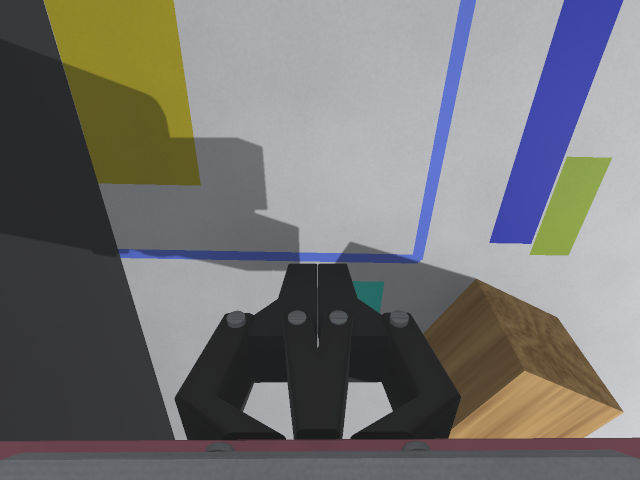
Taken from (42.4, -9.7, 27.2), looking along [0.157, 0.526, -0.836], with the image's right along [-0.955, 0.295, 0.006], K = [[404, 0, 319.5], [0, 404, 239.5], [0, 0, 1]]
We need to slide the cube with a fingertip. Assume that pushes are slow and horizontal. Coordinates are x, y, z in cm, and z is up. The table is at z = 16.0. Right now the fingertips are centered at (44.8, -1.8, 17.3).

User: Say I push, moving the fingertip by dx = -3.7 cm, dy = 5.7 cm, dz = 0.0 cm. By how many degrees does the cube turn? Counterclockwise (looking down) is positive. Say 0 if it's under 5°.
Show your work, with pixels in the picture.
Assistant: The push goes from (317, 285) to (456, 373).
In the picture, it goes mostly right.
The center of mass is at (501, 374). Projected to the push's height, it's at (494, 358).
The push's line passes below the center of mass.
Pushing right, below the center of mass, turns it counterclockwise.
Answer: 29

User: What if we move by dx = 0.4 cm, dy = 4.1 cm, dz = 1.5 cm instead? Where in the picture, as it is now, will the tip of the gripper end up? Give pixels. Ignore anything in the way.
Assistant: (341, 407)

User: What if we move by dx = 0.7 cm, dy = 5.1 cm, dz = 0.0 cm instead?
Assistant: (338, 387)
